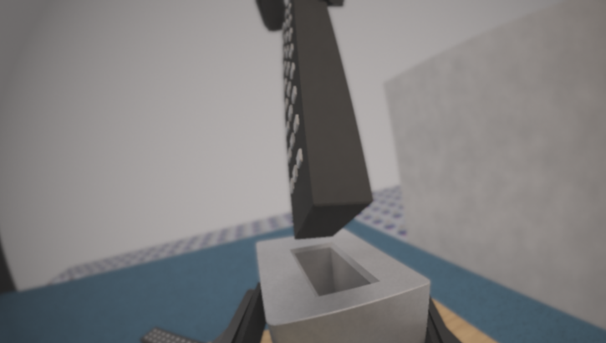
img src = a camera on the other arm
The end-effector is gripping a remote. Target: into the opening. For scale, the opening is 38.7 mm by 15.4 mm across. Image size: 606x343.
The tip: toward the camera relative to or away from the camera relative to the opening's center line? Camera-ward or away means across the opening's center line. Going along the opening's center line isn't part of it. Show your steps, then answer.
Tip at [326, 225], opening at [326, 263]
Gap along the axis ≈ 14.6 mm
Pushed straight in, it lands at [330, 270]
Its miss has a component of 8.1 px toward the camera
Scale that way ≈ 1.21 px/mm
Offset = 8.1 / 1.21 = 6.7 mm
Answer: Toward

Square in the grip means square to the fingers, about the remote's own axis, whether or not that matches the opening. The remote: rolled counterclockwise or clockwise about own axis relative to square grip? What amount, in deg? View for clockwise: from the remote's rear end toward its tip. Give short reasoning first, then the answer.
Across its tip, its midline runs from [303, 227] to [348, 223]
Square in the fingers, that would run from [309, 223] to [340, 227]
So it's rolled about 34° clockwise
Answer: Clockwise, 34°

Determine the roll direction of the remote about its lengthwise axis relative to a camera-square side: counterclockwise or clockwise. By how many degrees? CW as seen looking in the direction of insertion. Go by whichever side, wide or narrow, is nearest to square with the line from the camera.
Counterclockwise, 15°

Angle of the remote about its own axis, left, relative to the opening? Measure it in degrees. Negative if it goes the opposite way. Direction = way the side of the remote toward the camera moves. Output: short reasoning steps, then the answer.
Across its tip, its midline runs from [303, 227] to [348, 223]
Matched to the opening, that would run from [303, 227] to [347, 223]
So it's rolled about 1° left
Answer: 1

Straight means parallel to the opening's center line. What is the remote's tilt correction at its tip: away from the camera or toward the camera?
The tip needs 27° away from the camera.

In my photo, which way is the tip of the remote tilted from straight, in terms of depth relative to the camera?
Toward the camera

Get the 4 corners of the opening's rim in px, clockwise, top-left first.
[293, 249], [330, 243], [373, 280], [319, 293]

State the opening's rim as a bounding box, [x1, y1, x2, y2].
[293, 243, 373, 293]

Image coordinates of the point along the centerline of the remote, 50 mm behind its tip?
[309, 95]

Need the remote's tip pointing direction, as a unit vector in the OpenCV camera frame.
[0.14, 0.94, -0.31]

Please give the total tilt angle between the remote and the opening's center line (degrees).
27°
